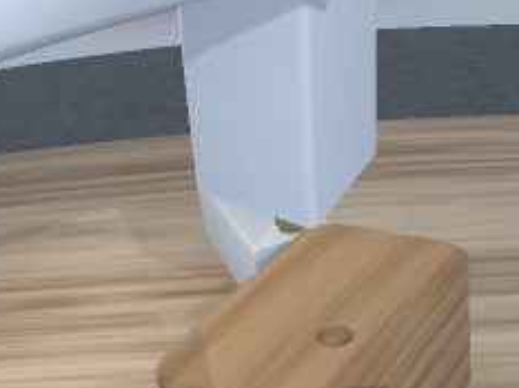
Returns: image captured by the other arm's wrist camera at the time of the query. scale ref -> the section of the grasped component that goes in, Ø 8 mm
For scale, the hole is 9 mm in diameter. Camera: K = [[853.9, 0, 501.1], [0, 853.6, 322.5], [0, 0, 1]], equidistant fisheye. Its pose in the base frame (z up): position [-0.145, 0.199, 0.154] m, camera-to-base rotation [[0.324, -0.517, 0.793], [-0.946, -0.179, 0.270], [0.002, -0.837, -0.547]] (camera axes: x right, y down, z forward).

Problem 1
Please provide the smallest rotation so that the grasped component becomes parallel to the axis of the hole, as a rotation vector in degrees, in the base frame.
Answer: [-11, 13, 0]
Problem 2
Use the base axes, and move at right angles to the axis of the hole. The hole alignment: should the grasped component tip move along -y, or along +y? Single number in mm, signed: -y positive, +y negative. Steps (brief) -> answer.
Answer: Move right ≈ 6.9 mm, along [0.55, -0.84, 0.00]
Move farther from the camera ≈ -10.9 mm, along [0.84, 0.55, 0.00]
y: 6.9 × -0.84 + -10.9 × 0.55 = -11.8 mm
Answer: 11.8
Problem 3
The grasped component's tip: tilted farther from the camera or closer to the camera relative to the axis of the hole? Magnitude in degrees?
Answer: farther, 17°
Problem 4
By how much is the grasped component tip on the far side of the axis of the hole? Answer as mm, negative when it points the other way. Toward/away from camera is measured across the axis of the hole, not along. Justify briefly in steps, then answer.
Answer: Tip at (292, 223), hole at (336, 335)
Gap along the axis ≈ 25.0 mm
Pushed straight in, it lands at (304, 314)
Its miss has a component of 24.2 px farther from the camera
Scale that way ≈ 2.23 px/mm
Offset = 24.2 / 2.23 = 10.9 mm
Answer: 10.9
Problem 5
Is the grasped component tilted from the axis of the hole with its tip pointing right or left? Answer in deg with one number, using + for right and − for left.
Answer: -2
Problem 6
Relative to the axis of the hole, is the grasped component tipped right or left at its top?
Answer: right
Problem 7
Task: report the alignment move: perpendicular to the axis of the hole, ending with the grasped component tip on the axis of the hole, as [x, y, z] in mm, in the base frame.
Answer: [-5.3, -11.8, 0.0]
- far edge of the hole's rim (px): (334, 324)
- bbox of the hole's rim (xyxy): [317, 324, 354, 345]
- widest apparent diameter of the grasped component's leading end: 33 px
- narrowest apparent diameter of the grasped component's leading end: 22 px
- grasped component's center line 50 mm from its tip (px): (281, 34)
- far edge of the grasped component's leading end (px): (291, 212)
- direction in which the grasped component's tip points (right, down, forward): [-0.12, 0.65, 0.75]
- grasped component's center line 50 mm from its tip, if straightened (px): (269, 10)
